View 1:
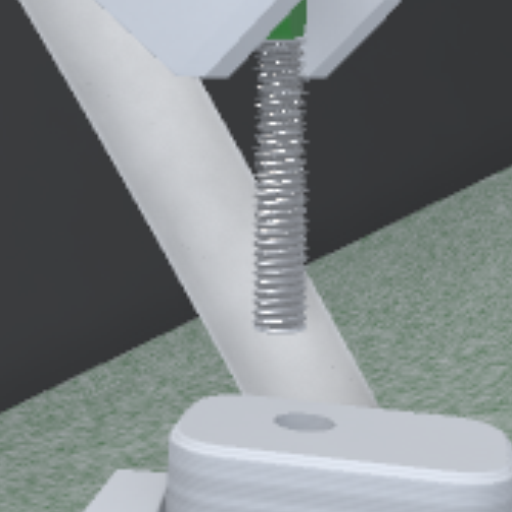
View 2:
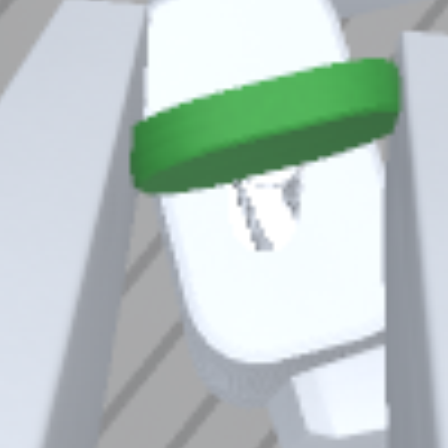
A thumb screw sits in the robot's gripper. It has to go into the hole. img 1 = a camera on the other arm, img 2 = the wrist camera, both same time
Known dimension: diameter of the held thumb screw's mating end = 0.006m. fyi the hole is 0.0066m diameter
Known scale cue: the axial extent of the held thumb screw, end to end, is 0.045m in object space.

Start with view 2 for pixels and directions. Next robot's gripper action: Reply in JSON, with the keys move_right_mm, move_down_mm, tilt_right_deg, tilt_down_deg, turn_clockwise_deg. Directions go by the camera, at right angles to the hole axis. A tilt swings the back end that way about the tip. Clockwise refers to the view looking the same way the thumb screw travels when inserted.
{"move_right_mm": 0.4, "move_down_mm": -3.6, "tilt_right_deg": 1, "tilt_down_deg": -4, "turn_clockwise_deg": 0}
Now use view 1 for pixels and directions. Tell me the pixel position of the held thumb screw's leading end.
x=279, y=329
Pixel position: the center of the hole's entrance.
x=304, y=422
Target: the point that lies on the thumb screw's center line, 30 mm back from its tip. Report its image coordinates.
x=280, y=51
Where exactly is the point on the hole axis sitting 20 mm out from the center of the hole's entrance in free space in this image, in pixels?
x=316, y=238
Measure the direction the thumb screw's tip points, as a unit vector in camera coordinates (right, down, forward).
[0.00, 1.00, 0.04]
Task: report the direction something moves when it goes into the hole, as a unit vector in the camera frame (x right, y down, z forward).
[-0.06, 1.00, 0.08]
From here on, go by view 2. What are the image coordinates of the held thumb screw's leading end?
x=263, y=217
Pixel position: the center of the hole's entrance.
x=264, y=202
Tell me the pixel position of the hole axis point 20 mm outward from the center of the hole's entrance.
x=268, y=145
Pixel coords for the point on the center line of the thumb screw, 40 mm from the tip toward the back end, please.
x=267, y=123
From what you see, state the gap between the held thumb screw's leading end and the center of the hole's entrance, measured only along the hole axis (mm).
10 mm
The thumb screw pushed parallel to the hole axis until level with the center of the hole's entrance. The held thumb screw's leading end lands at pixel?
x=261, y=241
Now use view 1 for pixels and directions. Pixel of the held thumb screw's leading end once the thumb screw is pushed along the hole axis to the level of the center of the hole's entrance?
x=274, y=415
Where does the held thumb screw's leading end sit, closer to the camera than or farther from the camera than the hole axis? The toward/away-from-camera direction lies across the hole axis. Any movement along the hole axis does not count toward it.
farther
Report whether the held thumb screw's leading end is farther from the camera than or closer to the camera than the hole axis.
farther
